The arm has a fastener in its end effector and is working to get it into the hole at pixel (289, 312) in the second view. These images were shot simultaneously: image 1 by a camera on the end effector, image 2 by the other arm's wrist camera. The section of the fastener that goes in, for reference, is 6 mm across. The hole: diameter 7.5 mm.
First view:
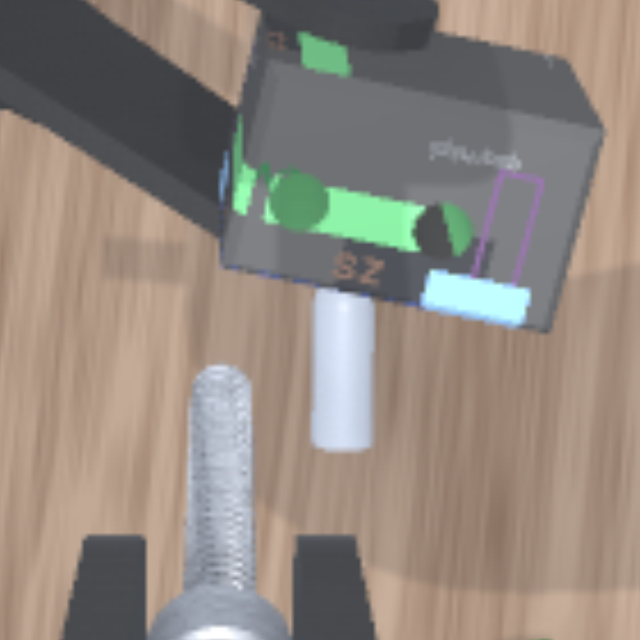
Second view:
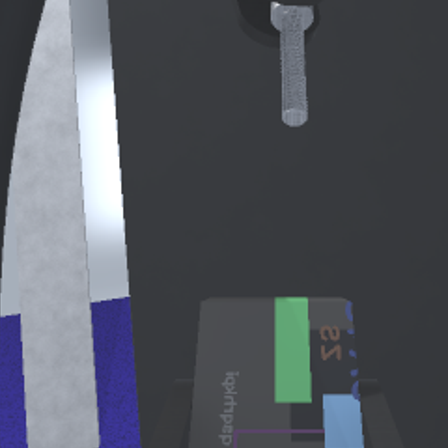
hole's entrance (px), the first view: [299, 202]
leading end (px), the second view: [294, 118]

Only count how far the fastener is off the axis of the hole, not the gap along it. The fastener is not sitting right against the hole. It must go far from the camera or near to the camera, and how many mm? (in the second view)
Far from the camera, by 9.1 mm.

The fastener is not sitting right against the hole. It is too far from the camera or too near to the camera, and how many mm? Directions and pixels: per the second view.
Too near to the camera, by 9.1 mm.
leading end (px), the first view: [221, 390]
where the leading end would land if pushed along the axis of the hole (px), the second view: [299, 289]
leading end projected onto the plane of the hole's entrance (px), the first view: [223, 199]

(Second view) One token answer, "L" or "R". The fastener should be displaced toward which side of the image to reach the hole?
L
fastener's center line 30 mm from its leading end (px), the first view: [219, 601]
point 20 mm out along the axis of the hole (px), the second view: [288, 222]
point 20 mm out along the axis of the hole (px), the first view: [306, 283]

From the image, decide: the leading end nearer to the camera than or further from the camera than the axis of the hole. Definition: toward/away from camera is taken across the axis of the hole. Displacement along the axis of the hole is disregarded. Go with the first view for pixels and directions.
nearer

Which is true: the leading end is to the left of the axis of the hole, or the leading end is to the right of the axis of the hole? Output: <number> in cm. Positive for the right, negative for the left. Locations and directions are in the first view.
-0.93
